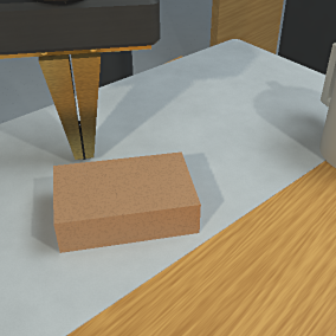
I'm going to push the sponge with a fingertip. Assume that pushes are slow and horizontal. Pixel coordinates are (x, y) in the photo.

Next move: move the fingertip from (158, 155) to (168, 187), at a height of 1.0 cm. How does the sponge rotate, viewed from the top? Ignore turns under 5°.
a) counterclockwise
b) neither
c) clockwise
c
